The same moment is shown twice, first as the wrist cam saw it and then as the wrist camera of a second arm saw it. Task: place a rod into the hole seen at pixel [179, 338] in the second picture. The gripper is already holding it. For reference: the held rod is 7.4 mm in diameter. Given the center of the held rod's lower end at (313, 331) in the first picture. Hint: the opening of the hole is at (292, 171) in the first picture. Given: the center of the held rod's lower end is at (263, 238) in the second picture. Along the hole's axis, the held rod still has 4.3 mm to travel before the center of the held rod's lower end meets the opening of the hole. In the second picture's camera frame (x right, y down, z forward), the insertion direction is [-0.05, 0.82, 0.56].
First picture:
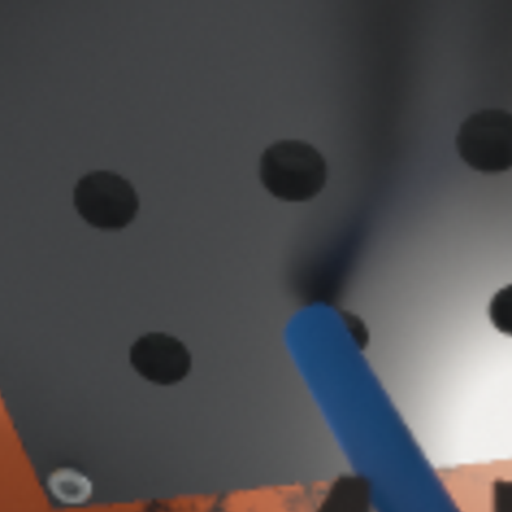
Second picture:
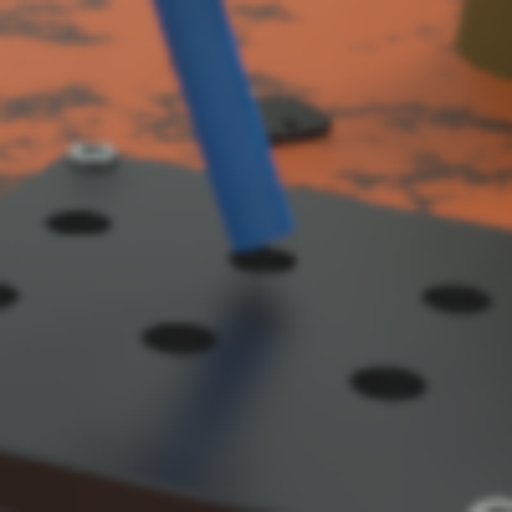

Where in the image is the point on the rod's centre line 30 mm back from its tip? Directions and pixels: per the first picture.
(402, 485)
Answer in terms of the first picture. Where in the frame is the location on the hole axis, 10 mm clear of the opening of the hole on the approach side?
(281, 215)
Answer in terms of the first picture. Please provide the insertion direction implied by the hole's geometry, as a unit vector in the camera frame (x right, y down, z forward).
[-0.05, -0.53, 0.84]
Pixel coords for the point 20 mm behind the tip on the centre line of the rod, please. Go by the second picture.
(206, 60)
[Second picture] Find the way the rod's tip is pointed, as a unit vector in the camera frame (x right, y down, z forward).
[0.30, 0.88, 0.36]
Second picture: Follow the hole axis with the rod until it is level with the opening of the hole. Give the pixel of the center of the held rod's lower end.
(261, 275)
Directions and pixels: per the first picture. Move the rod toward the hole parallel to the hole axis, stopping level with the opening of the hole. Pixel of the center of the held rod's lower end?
(316, 310)
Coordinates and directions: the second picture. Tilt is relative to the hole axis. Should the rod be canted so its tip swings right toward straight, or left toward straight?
Left
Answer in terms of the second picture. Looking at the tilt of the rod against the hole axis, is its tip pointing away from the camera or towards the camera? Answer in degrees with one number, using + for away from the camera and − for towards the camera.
-13
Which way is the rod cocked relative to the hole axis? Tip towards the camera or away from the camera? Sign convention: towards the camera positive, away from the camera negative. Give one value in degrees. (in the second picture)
13
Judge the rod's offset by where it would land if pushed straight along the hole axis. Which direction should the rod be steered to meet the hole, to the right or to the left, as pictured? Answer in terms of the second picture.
It should be steered to the left.
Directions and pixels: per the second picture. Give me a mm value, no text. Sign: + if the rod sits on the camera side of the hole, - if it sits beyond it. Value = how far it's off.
-17
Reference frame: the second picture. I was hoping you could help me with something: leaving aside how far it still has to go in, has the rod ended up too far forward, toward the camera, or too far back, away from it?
back
